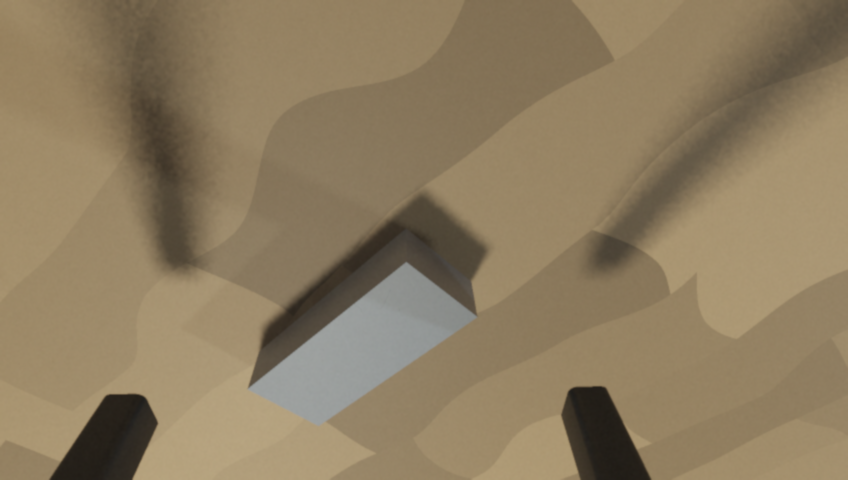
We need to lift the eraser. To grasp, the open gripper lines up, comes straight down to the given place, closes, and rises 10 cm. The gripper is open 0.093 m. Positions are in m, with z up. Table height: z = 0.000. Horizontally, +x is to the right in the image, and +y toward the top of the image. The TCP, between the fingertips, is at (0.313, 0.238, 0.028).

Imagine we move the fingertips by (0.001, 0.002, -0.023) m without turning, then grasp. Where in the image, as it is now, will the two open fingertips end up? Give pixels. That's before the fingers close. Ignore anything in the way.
(192, 329) and (547, 325)

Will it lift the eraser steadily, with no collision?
Yes

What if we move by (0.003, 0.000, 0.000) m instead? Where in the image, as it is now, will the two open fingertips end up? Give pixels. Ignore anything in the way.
(167, 410) and (578, 403)

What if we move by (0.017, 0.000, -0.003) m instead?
(235, 397) and (634, 390)
